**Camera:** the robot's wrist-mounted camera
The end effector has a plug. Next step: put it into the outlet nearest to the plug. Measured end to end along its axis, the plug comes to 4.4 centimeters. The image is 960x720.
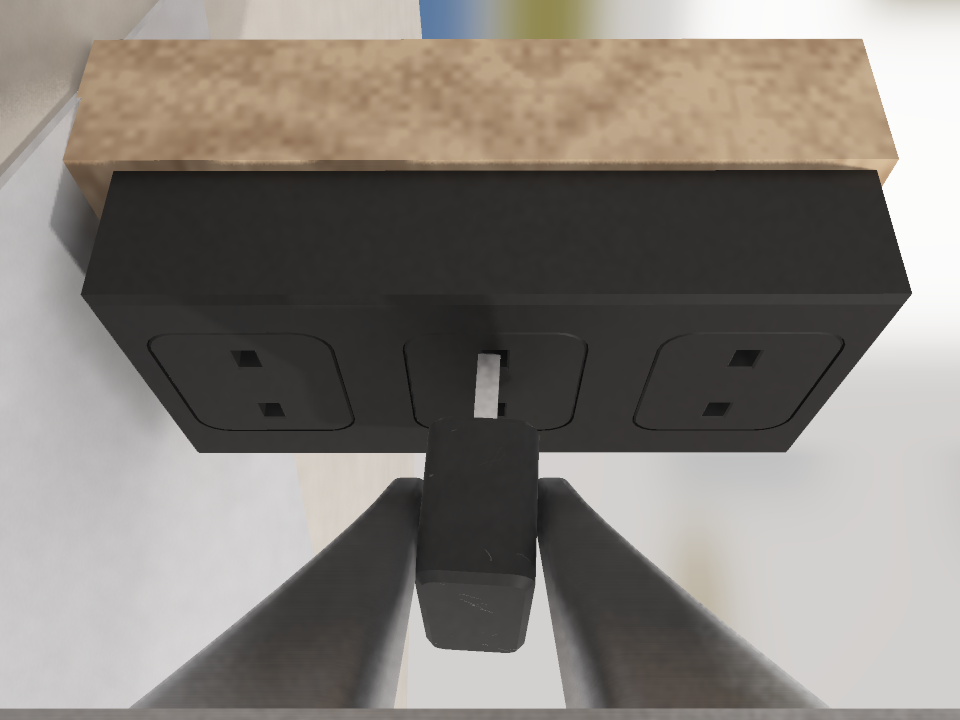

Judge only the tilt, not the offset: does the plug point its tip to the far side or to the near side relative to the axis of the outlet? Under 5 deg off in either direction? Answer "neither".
neither
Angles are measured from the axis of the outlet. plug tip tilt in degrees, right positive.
3
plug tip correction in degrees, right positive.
-3
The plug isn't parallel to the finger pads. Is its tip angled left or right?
right
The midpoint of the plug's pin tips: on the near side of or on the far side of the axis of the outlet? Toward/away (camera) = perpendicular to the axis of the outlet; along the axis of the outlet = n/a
near side
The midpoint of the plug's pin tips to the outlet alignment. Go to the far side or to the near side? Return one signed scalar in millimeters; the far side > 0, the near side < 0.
2.1
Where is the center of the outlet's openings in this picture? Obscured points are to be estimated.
(494, 386)
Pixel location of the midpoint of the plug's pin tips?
(488, 390)
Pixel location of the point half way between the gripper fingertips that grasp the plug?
(480, 495)
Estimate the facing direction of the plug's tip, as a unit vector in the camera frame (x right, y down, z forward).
[0.06, -0.85, 0.52]
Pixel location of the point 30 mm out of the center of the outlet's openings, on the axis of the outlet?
(495, 535)
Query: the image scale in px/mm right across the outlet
5.1
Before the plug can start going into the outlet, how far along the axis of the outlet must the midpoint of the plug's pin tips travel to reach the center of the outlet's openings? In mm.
1.8 mm
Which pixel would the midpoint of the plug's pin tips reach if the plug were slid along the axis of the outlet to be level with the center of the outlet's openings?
(488, 382)
